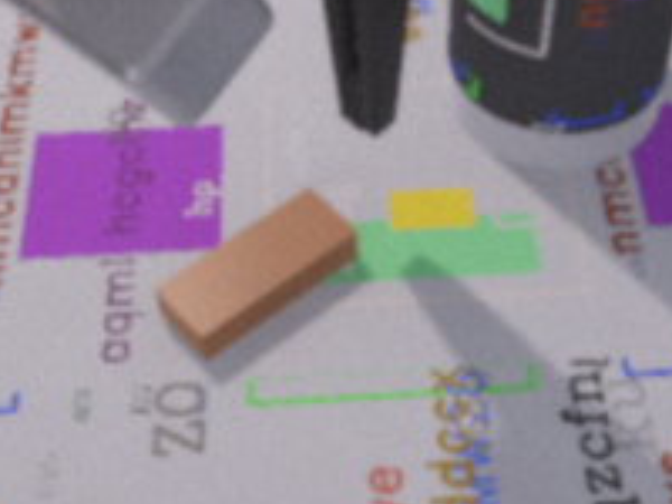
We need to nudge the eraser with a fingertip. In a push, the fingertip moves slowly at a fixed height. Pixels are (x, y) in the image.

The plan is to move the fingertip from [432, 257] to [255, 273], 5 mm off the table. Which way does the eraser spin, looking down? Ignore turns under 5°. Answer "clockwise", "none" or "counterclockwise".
counterclockwise
